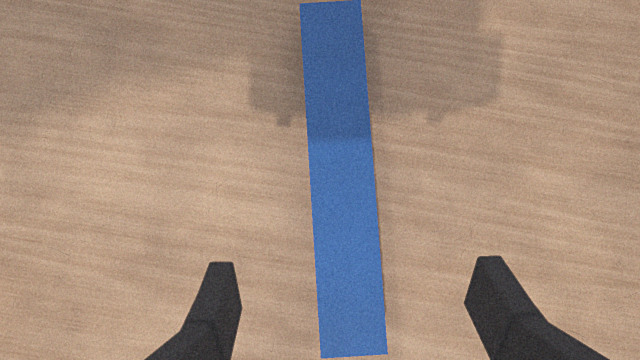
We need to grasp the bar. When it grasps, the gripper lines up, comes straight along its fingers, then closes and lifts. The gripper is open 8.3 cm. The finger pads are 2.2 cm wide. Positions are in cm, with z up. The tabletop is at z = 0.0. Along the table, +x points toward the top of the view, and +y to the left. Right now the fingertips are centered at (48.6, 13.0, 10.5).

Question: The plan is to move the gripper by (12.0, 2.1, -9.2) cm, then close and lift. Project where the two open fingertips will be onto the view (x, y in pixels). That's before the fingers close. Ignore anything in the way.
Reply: (244, 69) and (368, 66)

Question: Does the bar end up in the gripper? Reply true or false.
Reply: true
